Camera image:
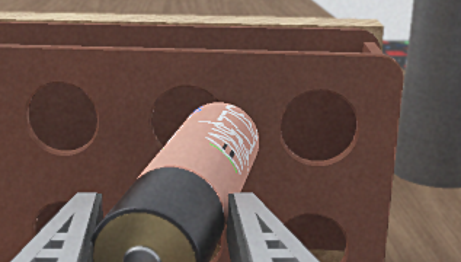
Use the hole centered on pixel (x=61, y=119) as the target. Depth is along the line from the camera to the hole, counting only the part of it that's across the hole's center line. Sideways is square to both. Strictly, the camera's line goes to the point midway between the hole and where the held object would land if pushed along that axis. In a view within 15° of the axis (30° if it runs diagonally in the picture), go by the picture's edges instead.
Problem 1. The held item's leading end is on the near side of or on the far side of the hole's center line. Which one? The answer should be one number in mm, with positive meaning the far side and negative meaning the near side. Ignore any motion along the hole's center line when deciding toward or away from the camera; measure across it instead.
-21.2
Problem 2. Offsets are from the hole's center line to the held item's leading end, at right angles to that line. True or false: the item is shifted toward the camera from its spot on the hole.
True
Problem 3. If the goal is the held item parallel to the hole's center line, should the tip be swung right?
no
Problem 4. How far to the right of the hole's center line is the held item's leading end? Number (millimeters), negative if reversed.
36.9
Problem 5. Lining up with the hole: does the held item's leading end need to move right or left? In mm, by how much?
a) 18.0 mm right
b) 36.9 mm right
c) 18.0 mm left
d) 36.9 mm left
d
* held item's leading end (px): [220, 139]
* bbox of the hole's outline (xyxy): [26, 84, 96, 153]
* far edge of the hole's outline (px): [46, 148]
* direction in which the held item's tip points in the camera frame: [0.25, -0.30, 0.92]
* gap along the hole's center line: 15.7 mm
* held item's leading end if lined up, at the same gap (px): [44, 136]
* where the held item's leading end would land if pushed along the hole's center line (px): [223, 121]
